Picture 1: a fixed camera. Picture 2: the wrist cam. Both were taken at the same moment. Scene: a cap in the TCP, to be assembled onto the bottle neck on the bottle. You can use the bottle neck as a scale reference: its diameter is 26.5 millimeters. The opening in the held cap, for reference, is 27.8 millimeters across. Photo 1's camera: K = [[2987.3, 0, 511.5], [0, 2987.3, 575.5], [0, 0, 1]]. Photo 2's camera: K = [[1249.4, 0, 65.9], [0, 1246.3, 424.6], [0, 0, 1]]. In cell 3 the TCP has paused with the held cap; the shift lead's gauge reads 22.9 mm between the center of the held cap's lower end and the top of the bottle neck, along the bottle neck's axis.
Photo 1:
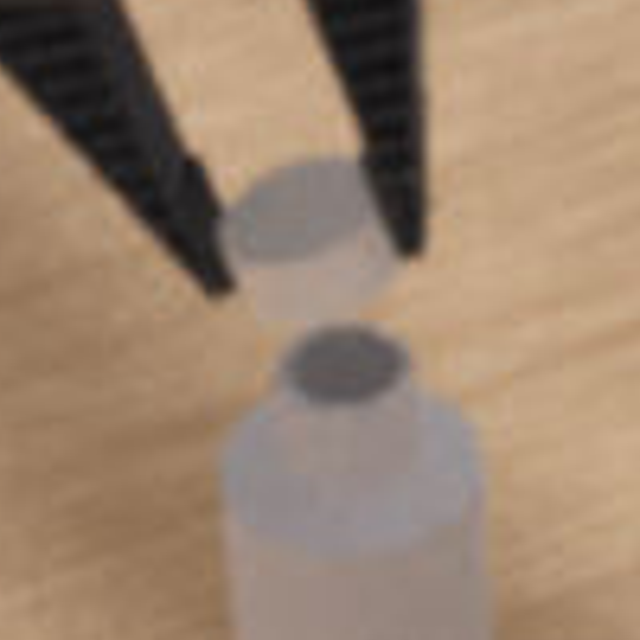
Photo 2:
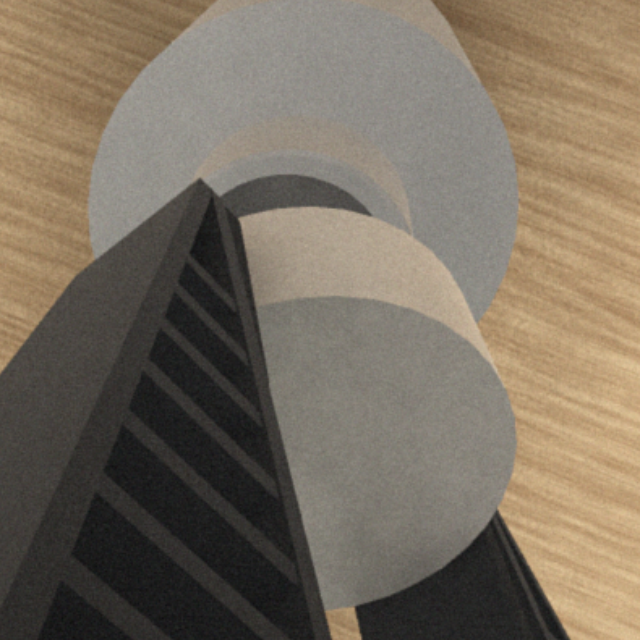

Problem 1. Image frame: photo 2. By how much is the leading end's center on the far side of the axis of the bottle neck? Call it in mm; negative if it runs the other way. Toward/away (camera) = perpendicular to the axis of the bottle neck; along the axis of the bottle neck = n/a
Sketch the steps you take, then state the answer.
Photo 2: leading end at (290, 366), bottle neck at (284, 278)
Photo 1: leading end at (326, 272), bottle neck at (344, 366)
Let g be the gap along the axis, d the offset away from photo 2's camera, and s the offset to the right in photo 2
s ≈ 1.9 mm
In photo 2 it looks 7.4 mm out along the axis: 0.3 g + 0.95 d - 0.02 s = 7.4
In photo 1 it looks 17.0 mm out along the axis: 0.76 g + 0.52 d - 0.38 s = 17.0
Solving: g = 22.9 mm, d = 0.6 mm
Final answer: 0.6
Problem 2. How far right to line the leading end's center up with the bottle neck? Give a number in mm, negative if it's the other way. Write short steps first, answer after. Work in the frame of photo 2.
Leading end at (290, 366), bottle neck at (284, 278)
Gap along the axis ≈ 22.9 mm
Pushed straight on, it lands at (301, 287)
Its miss has a component of 18.4 px right
Scale that way ≈ 9.84 px/mm
Offset = 18.4 / 9.84 = 1.9 mm
Final answer: -1.9
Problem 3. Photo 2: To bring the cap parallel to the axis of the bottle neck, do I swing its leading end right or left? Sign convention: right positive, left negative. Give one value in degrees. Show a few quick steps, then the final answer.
Leading end at (290, 366)
10 mm back along its center line: (304, 434)
If it were straight, that would be at (284, 411)
The difference has a component of 24.1 px right
At about 12.72 px/mm, that's 24.1 / 12.72 = 1.9 mm
Its rear end leans asin(1.9 / 10) = 11° that way, so its leading end points left
Final answer: 11
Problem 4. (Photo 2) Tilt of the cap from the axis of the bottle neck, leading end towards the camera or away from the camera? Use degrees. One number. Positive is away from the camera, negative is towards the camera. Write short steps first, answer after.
Leading end at (290, 366)
10 mm back along its center line: (304, 434)
If it were straight, that would be at (284, 411)
The difference has a component of 21.2 px away from the camera
At about 11.45 px/mm, that's 21.2 / 11.45 = 1.9 mm
Its rear end leans asin(1.9 / 10) = 11° that way, so its leading end points towards the camera
Final answer: -11
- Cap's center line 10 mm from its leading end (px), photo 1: (308, 229)
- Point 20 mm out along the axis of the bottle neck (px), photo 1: (337, 282)
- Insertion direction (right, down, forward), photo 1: [0.02, 0.71, 0.70]
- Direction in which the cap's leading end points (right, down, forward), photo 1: [0.28, 0.69, 0.66]
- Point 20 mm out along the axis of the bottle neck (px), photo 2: (272, 345)
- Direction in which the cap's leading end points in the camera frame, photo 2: [0.03, -0.58, 0.81]
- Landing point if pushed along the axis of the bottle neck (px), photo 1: (334, 369)
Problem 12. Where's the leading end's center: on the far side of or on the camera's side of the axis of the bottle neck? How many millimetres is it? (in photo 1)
0.6 mm to the camera's side
